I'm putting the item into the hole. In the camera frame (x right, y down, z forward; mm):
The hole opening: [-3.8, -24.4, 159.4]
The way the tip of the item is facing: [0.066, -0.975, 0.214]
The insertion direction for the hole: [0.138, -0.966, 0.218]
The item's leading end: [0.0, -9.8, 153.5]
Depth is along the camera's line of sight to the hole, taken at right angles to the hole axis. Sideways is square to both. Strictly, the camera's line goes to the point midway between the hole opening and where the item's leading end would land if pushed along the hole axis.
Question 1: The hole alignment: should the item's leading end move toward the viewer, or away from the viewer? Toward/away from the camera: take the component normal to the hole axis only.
away
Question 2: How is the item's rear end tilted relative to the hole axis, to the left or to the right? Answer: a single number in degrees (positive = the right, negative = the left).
+4.1
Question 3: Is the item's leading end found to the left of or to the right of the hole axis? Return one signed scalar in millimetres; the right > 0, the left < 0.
+6
